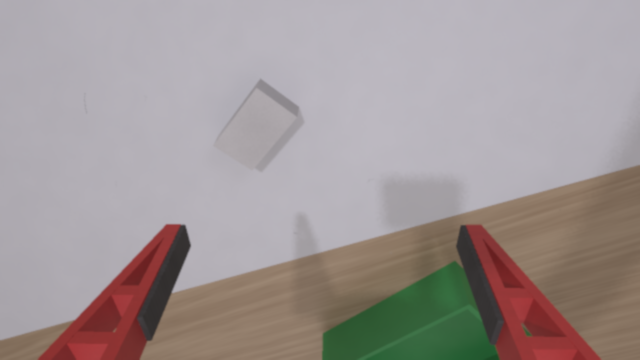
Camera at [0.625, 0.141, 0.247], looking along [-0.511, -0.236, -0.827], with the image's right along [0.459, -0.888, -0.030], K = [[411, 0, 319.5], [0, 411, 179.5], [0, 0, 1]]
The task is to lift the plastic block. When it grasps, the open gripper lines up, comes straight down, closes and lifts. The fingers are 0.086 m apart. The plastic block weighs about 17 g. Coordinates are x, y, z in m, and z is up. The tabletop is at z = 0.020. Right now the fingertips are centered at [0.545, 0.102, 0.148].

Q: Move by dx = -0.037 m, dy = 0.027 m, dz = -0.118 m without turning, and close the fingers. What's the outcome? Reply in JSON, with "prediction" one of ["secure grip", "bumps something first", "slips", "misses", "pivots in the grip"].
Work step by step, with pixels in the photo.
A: Open fingertips: [184, 125] and [330, 124]
Their height above the table: 0.010 m
Way in: clear.
The fingers overlap it by 0.004 m from their tips.
Width at the pads: 0.042 m
Once gripped, the pads press on it about 15° from head-on.
Weight: about 17 g
Center of mass: [256, 126], 0.004 m horizontally from the middle of where it's gripped
The pads can hold that.
Answer: {"prediction": "secure grip"}
